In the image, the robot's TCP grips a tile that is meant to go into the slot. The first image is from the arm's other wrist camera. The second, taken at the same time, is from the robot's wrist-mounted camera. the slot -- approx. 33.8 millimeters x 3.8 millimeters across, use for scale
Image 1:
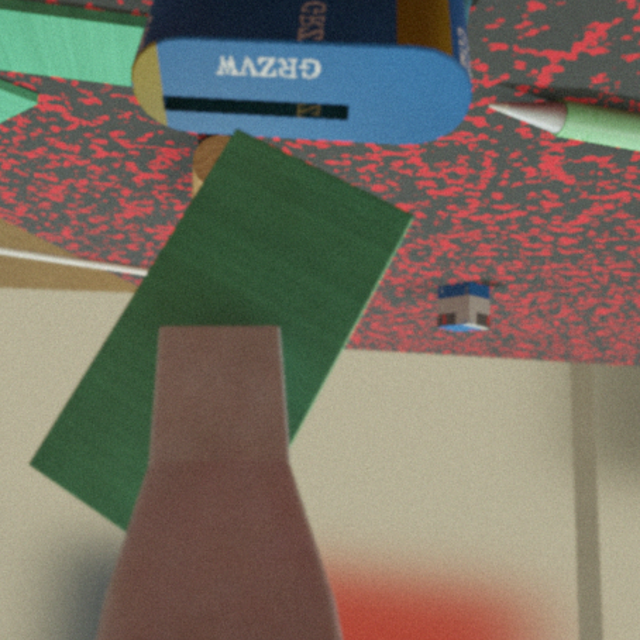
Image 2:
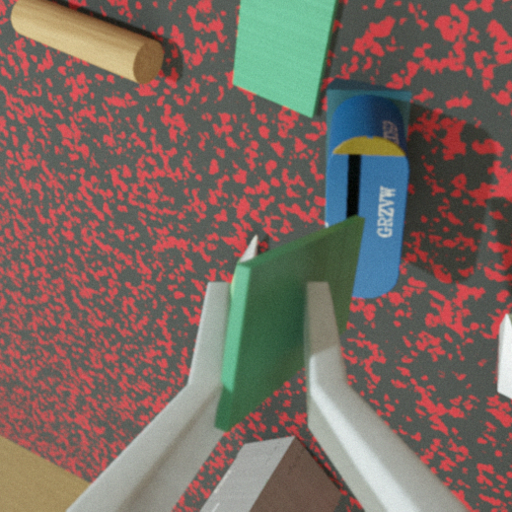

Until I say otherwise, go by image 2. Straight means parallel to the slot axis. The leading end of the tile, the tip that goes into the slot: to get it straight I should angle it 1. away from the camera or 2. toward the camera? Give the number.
2
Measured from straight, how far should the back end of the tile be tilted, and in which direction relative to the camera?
27°, away from the camera
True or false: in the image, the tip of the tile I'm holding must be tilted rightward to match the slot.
False
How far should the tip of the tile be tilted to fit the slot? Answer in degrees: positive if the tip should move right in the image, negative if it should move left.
-20°
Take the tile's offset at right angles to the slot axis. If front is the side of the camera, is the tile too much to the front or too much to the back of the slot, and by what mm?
Too much to the back, 13.1 mm.
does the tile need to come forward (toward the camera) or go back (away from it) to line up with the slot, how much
forward, 13.1 mm
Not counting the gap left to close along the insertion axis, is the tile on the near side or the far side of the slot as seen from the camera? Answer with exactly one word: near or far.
far
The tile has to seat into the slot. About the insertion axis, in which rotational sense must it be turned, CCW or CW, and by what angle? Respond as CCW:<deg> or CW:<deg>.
CCW:3
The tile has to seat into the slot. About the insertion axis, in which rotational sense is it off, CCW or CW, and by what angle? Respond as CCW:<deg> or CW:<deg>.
CW:3
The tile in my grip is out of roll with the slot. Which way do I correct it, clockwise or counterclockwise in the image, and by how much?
Counterclockwise, by 3°.
